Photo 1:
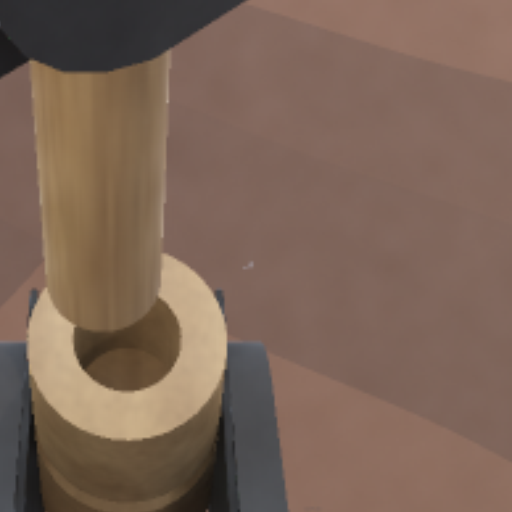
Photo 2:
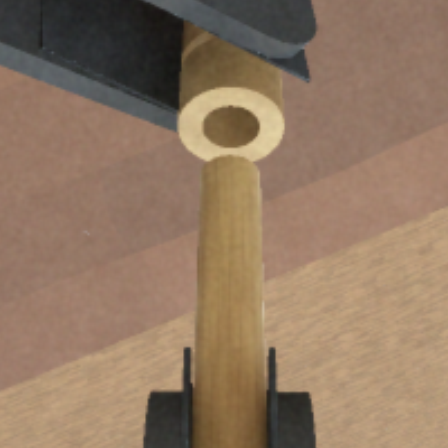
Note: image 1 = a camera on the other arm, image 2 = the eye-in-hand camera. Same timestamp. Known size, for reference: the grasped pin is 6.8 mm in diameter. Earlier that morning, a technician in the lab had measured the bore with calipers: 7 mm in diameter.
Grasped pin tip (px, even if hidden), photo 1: (103, 280)
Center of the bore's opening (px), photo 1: (127, 337)
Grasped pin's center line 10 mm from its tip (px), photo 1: (102, 185)
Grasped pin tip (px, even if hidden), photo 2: (229, 173)
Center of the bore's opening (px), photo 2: (231, 127)
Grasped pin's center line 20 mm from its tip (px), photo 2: (229, 322)
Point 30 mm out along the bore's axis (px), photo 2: (231, 338)
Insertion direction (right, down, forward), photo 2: [0.01, -0.57, 0.82]
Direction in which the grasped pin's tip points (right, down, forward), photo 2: [0.01, -0.57, 0.82]
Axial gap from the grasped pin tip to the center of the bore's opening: 9.5 mm
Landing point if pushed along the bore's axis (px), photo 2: (229, 115)
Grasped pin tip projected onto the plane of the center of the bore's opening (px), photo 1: (105, 356)
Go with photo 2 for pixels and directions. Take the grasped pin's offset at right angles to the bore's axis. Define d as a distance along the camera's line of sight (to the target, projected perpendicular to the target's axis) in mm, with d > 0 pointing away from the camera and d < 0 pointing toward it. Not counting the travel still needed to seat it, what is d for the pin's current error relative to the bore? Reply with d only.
-1.9
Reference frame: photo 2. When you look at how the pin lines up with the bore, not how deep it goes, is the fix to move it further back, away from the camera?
Yes
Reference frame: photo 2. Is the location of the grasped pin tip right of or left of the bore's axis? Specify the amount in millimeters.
0.1 mm left
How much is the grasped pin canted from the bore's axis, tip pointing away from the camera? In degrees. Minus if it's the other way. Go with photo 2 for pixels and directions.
0
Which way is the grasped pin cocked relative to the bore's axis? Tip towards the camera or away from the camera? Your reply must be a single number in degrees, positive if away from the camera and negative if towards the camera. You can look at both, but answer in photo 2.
0
